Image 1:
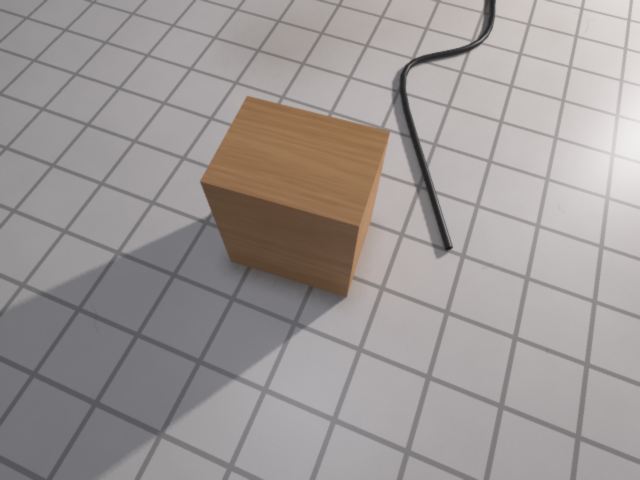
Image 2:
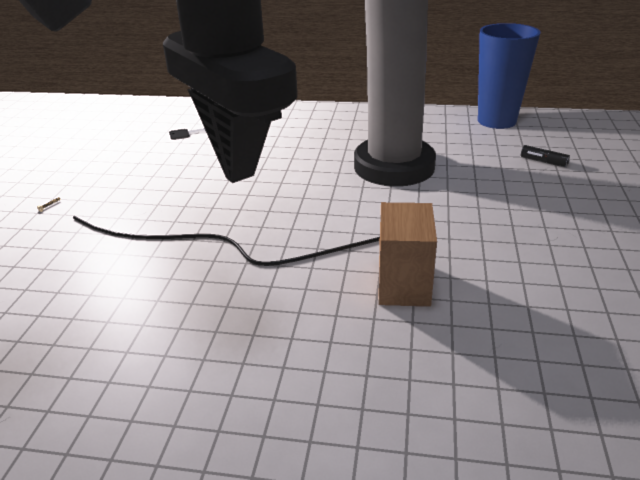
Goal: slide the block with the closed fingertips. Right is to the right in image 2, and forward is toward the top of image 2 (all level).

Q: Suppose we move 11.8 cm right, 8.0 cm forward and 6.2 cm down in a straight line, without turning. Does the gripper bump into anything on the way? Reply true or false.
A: false
